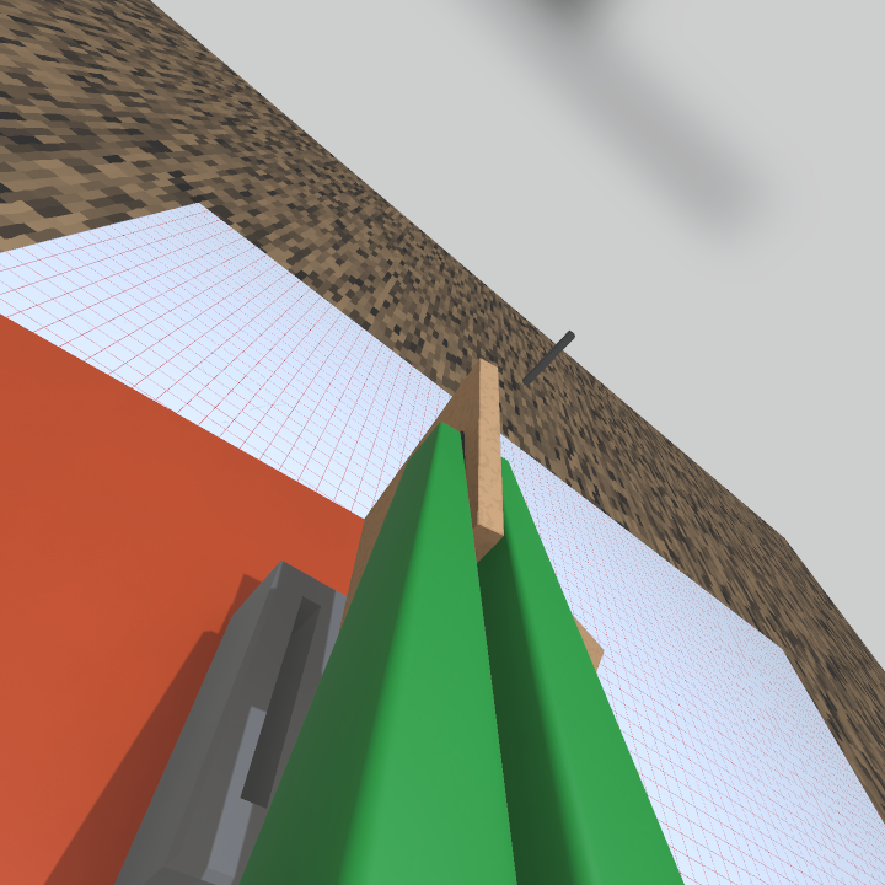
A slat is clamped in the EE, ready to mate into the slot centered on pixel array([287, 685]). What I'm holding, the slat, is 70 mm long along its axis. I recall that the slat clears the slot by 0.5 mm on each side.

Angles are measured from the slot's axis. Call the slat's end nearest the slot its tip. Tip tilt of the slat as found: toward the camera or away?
As found, the tip is tilted 11° away from the camera.
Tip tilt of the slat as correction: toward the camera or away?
As correction, the tip should be tilted 11° toward the camera.
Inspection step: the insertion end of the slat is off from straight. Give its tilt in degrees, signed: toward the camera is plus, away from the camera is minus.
-11°
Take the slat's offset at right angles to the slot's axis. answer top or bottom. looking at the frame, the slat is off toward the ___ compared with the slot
top
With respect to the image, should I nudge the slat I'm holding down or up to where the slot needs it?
down
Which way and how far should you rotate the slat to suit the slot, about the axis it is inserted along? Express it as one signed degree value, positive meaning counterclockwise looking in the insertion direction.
-3°
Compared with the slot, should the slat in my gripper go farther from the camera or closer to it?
It should go closer to the camera.
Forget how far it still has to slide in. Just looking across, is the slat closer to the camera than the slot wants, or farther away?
farther away
